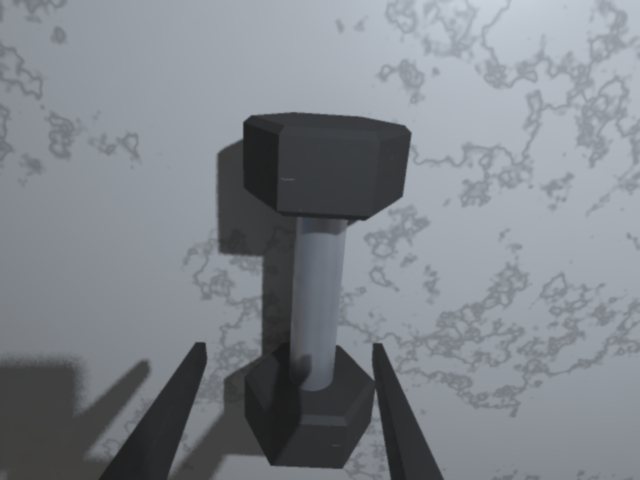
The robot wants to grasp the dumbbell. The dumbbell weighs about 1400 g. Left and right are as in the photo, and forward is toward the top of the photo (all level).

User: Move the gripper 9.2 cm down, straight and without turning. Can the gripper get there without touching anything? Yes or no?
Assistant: No

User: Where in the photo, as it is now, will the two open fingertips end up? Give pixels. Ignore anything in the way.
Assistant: (246, 251) and (353, 252)

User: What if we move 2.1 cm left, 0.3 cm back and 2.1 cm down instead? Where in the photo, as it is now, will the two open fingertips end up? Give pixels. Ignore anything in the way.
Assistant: (169, 326) and (315, 327)

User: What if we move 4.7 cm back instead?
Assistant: (218, 445) and (366, 445)

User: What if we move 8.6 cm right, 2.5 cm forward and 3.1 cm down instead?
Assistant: (427, 254) and (572, 255)

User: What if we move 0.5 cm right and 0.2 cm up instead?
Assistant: (218, 354) and (386, 355)

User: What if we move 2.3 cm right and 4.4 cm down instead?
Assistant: (279, 292) and (410, 293)

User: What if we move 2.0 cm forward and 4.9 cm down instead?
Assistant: (228, 248) and (361, 249)
